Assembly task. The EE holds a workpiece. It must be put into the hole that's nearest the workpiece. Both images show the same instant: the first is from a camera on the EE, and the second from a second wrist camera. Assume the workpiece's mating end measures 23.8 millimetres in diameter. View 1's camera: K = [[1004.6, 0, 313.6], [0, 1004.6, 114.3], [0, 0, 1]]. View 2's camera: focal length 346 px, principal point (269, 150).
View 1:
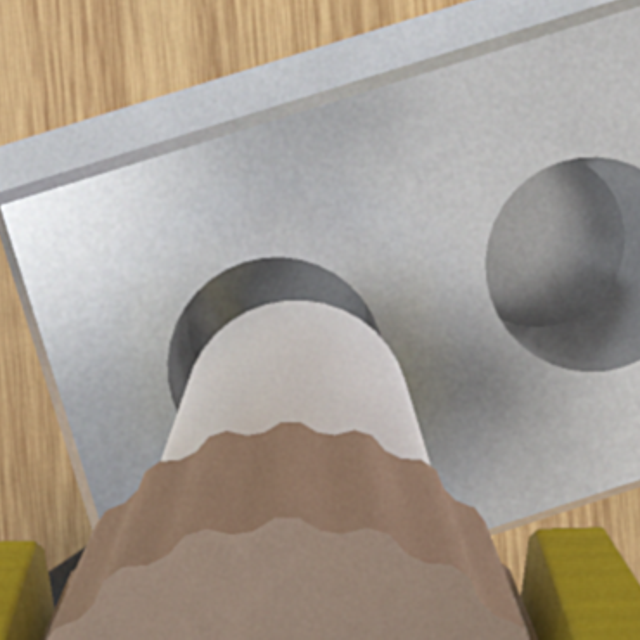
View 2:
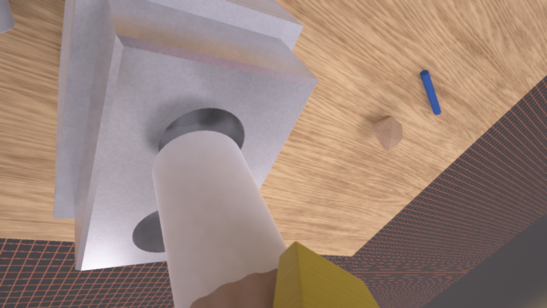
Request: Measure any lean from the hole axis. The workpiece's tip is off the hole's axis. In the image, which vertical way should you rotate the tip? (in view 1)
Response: Down
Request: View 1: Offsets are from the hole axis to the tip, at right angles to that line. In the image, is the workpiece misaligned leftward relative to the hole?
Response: No
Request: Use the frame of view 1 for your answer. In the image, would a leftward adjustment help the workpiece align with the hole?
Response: Yes
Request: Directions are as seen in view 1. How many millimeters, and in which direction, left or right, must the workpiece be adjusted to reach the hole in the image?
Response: 2.2 mm, left
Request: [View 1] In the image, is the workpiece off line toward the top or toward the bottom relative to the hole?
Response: Toward the bottom
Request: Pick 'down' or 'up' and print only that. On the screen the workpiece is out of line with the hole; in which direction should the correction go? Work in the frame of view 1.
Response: up
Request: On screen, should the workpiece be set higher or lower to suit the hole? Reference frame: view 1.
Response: higher
